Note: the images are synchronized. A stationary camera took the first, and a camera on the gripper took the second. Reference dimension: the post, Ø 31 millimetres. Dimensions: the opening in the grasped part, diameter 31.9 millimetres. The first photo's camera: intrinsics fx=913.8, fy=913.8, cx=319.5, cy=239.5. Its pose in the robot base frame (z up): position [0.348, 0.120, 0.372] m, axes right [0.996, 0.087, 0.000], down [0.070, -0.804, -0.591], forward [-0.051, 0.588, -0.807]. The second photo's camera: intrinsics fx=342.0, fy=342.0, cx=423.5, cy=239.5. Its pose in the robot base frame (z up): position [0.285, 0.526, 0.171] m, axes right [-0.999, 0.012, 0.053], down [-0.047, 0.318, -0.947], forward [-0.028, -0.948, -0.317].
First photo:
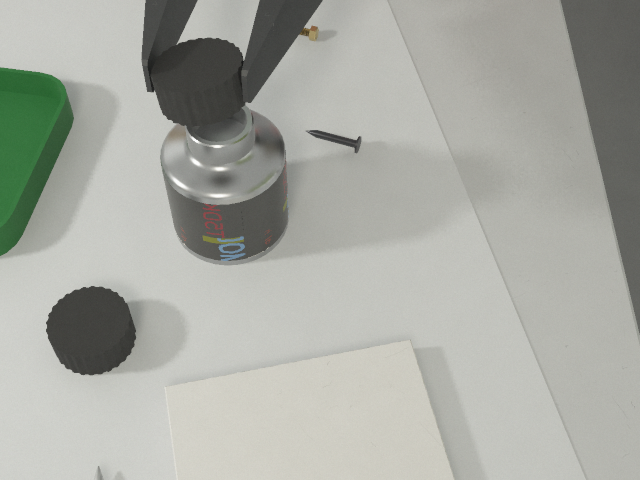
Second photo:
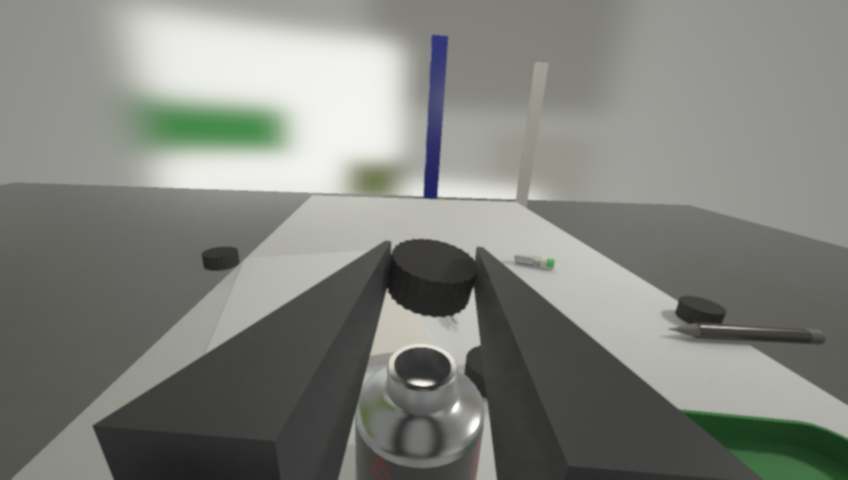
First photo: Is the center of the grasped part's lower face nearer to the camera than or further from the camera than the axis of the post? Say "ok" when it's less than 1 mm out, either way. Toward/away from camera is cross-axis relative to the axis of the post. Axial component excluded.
nearer
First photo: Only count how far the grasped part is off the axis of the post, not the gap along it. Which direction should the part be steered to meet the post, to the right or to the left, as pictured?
It should be steered to the right.
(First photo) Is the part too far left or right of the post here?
left
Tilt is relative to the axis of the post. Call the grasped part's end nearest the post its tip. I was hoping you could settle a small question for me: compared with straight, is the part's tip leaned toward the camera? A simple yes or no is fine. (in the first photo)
Yes
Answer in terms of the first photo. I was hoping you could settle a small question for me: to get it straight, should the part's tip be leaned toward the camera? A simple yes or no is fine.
No
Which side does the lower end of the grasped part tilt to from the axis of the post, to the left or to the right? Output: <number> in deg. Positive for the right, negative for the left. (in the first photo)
+5.3
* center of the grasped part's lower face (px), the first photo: (205, 97)
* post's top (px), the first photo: (219, 120)
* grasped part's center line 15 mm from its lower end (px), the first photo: (197, 67)
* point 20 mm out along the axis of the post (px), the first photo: (214, 88)
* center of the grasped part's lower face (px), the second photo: (428, 290)
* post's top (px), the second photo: (422, 364)
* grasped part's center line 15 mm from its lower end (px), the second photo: (434, 262)
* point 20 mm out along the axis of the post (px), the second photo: (425, 325)
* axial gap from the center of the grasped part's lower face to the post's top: 29 mm
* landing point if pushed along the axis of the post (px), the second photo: (424, 344)
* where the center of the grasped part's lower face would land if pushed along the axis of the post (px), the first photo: (211, 144)
